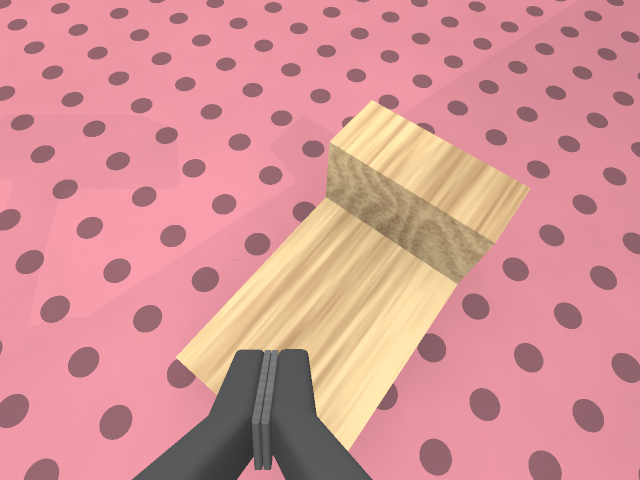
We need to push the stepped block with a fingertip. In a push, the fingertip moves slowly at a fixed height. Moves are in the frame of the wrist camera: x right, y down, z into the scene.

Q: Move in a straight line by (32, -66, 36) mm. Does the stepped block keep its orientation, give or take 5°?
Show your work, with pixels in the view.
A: The push goes from (272, 370) to (373, 153).
In the view, it goes mostly up.
The center of mass is at (365, 266). Projected to the push's height, it's at (372, 246).
The push's line passes left of the center of mass.
Pushing up, left of the center of mass, turns it clockwise.
Answer: No

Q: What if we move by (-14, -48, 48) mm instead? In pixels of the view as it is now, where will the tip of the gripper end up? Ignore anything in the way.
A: (252, 206)

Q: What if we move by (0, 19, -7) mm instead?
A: (269, 456)
